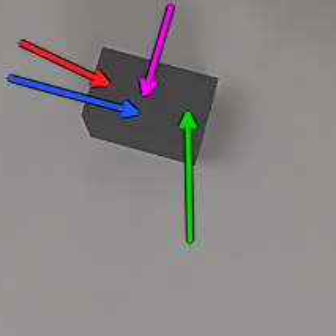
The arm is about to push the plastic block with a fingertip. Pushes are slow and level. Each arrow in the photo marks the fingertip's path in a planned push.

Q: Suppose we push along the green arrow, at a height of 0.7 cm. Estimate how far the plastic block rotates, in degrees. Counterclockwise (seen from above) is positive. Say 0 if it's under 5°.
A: 61
